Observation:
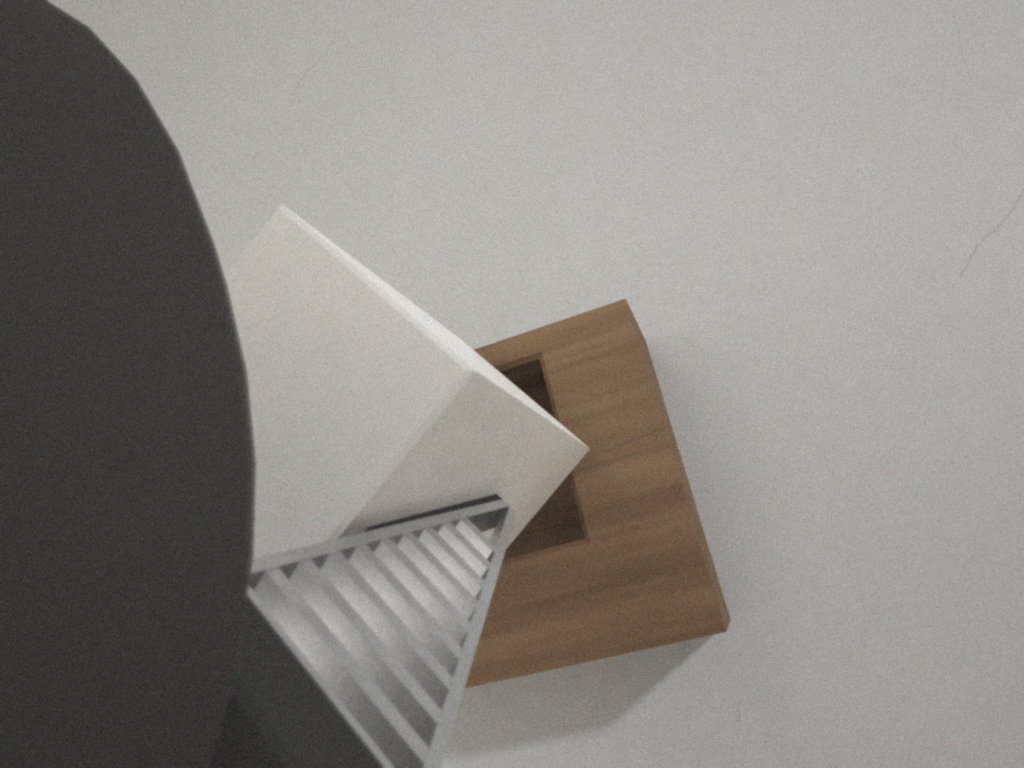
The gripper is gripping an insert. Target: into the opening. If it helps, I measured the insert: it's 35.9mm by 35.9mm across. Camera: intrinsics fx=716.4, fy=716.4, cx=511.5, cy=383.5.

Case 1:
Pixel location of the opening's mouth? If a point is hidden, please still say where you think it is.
[473, 469]
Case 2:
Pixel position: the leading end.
[463, 461]
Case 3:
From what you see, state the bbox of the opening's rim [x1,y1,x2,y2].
[377, 357, 584, 584]
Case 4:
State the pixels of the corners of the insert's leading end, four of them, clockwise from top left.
[460, 343], [585, 449], [468, 590], [353, 472]
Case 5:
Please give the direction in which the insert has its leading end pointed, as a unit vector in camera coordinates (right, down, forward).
[0.31, 0.22, 0.93]
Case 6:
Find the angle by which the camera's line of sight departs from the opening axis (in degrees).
22°
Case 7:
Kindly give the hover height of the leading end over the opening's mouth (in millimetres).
5 mm
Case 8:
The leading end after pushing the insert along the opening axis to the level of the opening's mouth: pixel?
[472, 464]
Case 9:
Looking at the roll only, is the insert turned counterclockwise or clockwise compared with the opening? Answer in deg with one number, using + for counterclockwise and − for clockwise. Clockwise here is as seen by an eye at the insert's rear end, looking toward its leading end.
34
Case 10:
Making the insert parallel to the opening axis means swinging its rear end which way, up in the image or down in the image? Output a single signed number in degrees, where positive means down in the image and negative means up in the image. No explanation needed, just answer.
0
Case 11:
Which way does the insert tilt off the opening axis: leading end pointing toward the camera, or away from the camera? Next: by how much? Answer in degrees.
0°
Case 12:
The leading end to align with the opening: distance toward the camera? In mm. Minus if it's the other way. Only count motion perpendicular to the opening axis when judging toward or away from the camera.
1
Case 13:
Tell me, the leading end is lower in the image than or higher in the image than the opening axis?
higher
